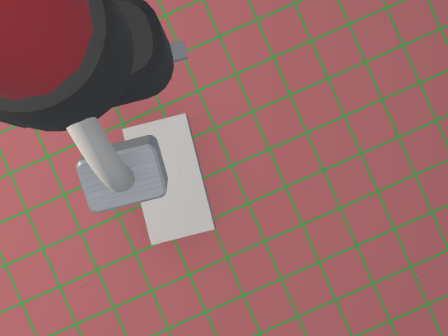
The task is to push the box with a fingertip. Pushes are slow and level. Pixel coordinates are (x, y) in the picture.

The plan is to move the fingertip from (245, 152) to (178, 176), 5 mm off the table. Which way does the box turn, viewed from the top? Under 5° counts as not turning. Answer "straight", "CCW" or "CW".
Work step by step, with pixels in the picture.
In the picture, it goes mostly left.
The center of mass is at (170, 179).
The push's line passes through the center of mass.
Pushing left, through the center of mass, slides it with almost no turn.
Answer: straight
